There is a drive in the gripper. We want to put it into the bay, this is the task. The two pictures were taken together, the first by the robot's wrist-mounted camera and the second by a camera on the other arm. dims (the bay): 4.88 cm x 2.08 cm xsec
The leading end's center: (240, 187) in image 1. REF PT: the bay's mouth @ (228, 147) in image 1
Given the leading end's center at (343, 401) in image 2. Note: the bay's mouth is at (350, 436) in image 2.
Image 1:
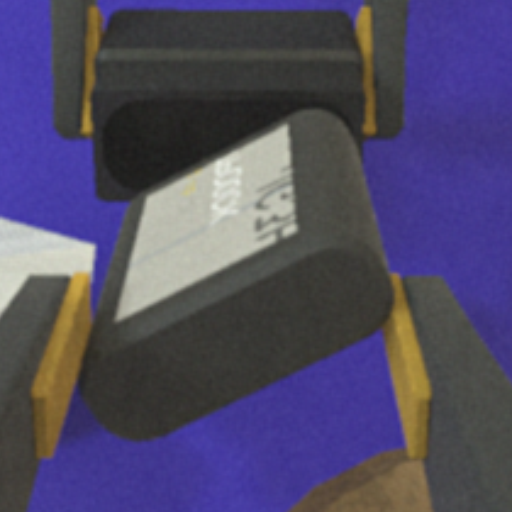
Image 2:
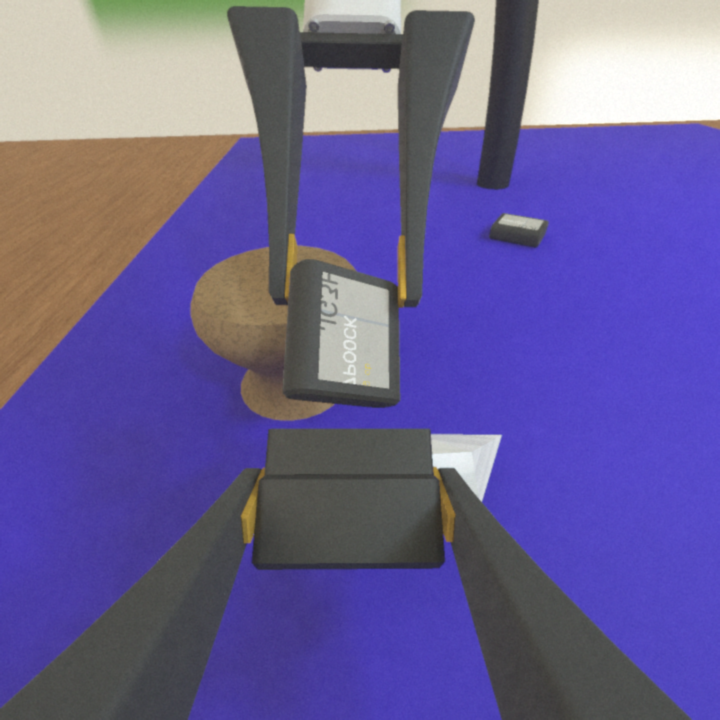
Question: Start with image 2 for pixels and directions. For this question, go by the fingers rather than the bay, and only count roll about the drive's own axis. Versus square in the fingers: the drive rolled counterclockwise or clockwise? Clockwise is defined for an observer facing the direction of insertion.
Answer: counterclockwise
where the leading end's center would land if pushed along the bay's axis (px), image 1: (240, 152)
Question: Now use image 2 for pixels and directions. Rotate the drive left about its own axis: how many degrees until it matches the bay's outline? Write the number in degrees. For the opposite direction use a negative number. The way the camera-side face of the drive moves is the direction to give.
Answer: 29
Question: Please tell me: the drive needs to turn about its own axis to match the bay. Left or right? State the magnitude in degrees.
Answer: left, 29°
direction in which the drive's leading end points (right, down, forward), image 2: [-0.01, 0.97, -0.25]
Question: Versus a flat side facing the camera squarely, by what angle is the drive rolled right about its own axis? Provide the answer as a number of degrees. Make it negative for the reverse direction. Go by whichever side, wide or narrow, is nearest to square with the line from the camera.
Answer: 27
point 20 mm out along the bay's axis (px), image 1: (226, 204)
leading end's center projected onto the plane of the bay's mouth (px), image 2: (343, 437)
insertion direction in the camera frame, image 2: [0.00, 0.93, -0.37]
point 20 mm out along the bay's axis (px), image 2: (350, 382)
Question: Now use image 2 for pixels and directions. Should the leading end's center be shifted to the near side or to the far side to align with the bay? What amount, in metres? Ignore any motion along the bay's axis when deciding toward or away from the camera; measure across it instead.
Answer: near side, 0.0011 m
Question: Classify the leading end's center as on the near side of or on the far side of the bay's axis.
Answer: far side
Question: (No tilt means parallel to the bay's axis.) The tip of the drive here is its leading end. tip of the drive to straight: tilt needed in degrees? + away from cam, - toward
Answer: -7°
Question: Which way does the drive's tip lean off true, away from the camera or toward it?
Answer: Away
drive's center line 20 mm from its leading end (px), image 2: (345, 348)
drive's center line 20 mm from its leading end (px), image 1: (238, 240)
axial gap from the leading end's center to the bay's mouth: 0.0129 m
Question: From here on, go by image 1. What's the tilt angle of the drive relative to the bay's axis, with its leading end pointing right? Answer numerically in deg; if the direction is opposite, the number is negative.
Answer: 1
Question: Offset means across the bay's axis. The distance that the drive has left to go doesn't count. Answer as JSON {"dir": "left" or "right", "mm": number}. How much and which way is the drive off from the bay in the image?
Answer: {"dir": "right", "mm": 2.4}
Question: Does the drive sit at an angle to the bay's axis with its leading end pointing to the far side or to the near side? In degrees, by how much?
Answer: far side, 7°
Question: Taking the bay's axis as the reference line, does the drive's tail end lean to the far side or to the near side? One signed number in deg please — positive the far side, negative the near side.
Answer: -7
